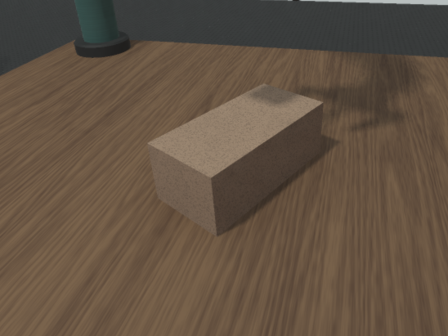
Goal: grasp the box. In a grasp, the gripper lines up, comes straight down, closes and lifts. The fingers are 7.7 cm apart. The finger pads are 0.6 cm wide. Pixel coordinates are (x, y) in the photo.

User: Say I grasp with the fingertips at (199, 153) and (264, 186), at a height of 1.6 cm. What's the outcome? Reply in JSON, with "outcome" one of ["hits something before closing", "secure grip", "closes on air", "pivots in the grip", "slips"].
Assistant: {"outcome": "secure grip"}
